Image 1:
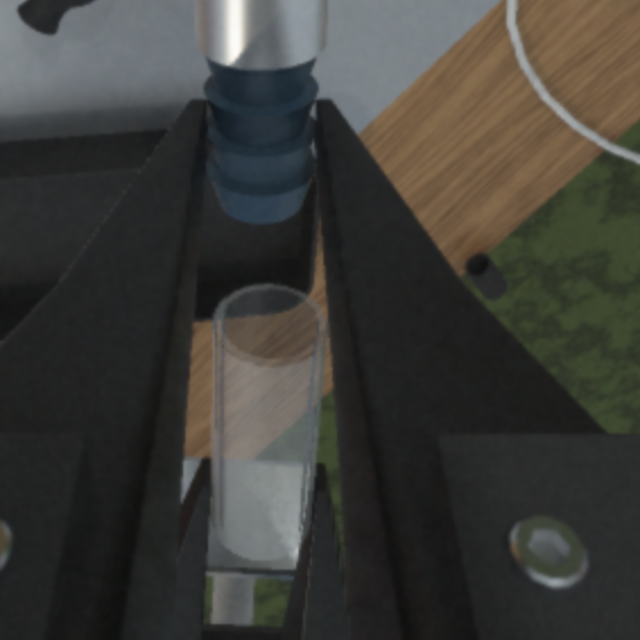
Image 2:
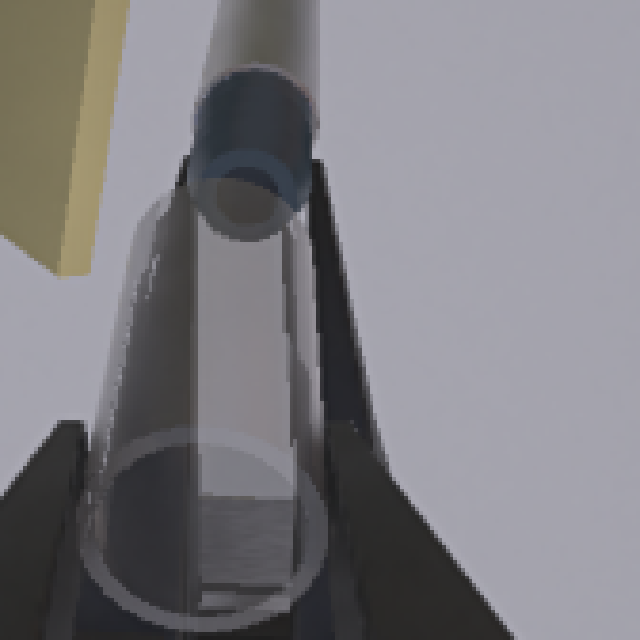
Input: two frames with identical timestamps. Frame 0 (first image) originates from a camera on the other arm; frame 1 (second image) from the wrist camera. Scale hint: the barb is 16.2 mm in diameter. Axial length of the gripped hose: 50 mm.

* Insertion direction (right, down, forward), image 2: [0.07, -0.49, 0.87]
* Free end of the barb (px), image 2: (246, 196)
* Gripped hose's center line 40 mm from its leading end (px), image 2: (206, 464)
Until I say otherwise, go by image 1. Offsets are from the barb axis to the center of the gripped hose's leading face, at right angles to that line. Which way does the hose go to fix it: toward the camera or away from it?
Toward the camera, 4.1 mm.
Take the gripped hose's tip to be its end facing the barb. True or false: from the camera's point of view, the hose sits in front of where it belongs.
False
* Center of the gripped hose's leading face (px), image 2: (220, 262)
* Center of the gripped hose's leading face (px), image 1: (270, 322)
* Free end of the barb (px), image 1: (261, 198)
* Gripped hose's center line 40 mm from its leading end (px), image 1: (262, 479)
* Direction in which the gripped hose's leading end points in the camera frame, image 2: [0.04, -0.49, 0.87]
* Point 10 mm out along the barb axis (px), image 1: (261, 250)
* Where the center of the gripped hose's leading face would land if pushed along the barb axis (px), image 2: (235, 165)
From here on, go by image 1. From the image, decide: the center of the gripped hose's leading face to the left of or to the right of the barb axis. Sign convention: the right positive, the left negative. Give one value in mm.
1.5
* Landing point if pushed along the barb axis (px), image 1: (271, 182)
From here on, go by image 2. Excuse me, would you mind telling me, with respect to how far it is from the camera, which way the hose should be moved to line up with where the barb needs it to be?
Farther from the camera
